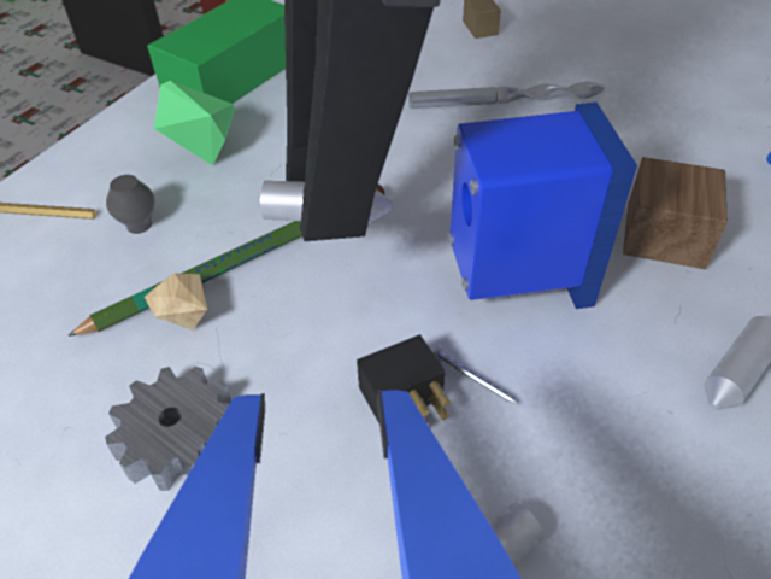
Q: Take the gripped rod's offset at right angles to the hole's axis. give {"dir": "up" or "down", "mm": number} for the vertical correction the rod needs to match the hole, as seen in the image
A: {"dir": "down", "mm": 3}

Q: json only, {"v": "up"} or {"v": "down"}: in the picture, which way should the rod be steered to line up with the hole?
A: {"v": "down"}

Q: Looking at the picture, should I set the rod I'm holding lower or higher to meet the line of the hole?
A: lower

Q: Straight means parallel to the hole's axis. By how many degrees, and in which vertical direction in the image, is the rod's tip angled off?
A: 9° down

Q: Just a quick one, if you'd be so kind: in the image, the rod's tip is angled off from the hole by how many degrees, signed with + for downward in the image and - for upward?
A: +9°

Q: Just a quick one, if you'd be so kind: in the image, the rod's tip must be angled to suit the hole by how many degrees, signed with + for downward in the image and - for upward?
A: -9°

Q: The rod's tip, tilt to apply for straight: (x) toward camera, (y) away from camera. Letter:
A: y

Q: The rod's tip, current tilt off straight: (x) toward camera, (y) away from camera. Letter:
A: x

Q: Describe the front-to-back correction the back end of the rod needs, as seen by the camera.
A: Leaning toward the camera

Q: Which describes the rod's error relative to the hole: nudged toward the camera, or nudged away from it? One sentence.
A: It's nudged toward the camera.

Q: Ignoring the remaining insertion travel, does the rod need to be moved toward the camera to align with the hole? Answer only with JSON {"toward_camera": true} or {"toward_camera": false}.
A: {"toward_camera": false}

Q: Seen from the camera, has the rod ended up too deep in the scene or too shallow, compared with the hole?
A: Too shallow
